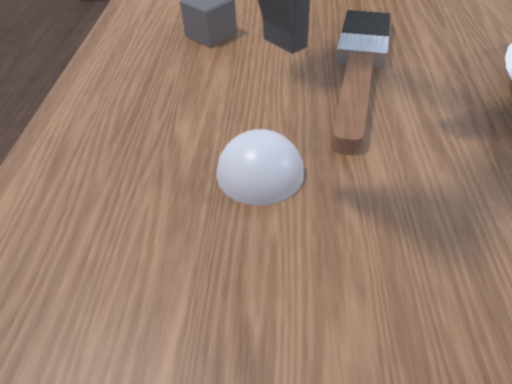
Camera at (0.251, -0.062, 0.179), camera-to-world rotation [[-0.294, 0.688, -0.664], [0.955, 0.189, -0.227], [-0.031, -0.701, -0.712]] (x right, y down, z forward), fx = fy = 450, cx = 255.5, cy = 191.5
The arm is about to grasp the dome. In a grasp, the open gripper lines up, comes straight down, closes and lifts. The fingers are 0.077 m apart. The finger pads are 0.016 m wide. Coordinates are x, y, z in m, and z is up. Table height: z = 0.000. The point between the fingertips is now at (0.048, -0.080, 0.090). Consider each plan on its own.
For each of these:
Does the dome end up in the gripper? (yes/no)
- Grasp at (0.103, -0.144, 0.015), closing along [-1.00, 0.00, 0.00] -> no
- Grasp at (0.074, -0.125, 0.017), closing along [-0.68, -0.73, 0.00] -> no
